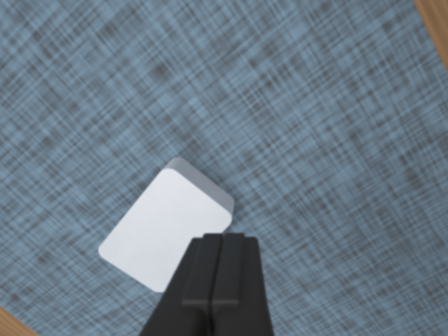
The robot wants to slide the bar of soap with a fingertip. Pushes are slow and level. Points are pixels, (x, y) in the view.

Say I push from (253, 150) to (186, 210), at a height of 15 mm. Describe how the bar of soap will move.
It slides along with almost no turn.
